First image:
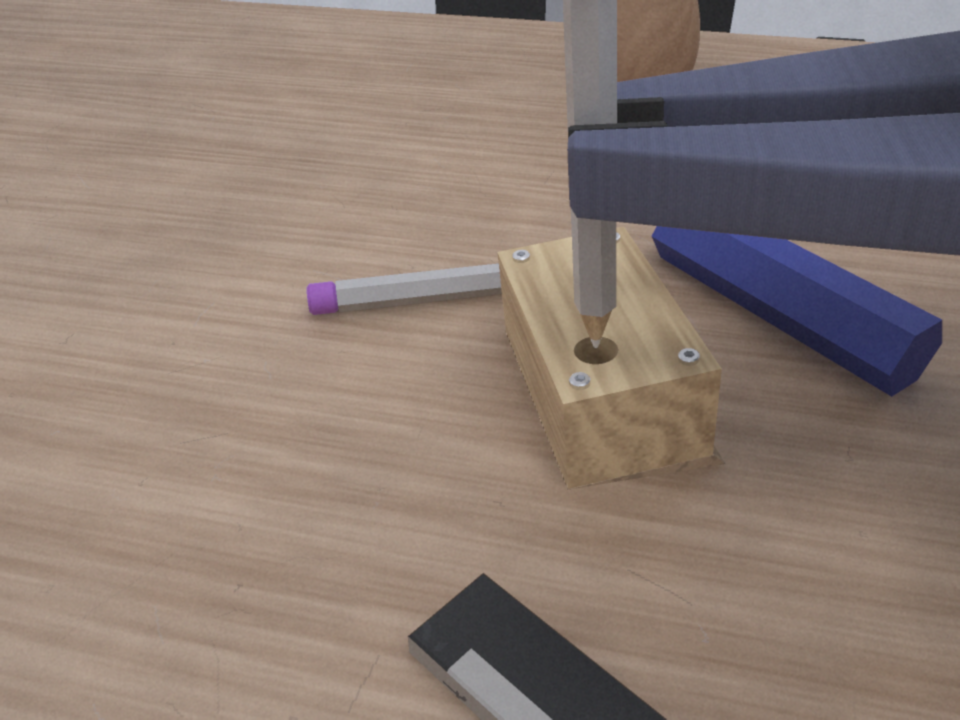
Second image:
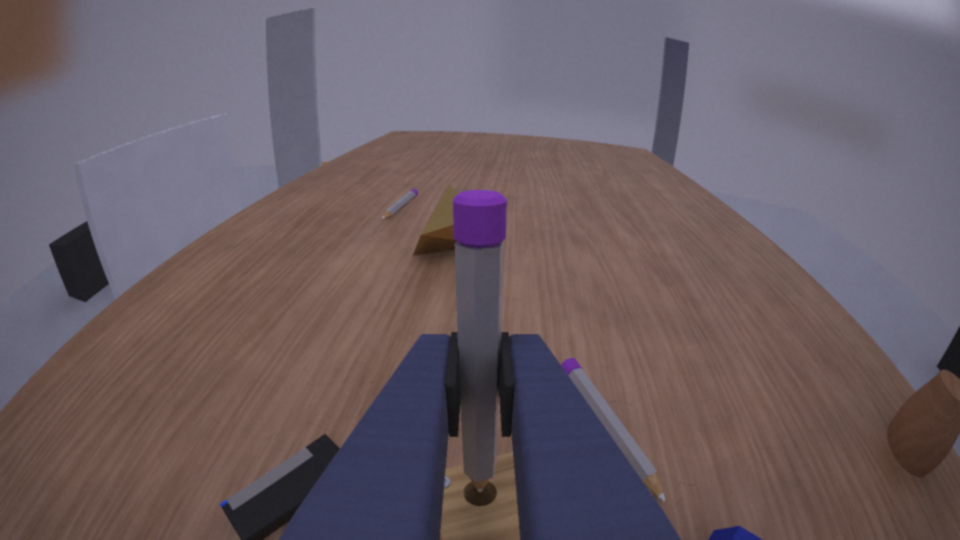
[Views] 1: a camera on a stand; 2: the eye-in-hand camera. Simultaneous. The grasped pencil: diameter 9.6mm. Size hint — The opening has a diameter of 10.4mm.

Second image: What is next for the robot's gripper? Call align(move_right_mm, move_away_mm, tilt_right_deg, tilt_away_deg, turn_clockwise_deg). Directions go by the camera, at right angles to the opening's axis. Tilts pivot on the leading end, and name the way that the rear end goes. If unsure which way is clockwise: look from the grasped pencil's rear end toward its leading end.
align(0.0, 0.0, 0, 0, 0)
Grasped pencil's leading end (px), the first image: [596, 346]
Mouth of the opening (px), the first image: [595, 350]
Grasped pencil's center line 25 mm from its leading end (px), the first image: [594, 256]
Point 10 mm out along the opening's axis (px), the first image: [595, 316]
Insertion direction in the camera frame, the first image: [0.10, 0.76, 0.64]
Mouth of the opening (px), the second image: [480, 492]
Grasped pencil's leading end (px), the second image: [480, 490]
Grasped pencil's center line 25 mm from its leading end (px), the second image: [480, 441]
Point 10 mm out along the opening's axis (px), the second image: [480, 475]
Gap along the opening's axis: 1.1 mm
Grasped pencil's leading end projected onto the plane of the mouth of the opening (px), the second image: [480, 492]
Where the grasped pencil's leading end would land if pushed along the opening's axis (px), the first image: [596, 350]
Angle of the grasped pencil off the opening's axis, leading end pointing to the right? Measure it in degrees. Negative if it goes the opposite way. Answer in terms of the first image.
0
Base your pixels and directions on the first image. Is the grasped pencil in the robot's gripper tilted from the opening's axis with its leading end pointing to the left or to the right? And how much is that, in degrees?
0 deg
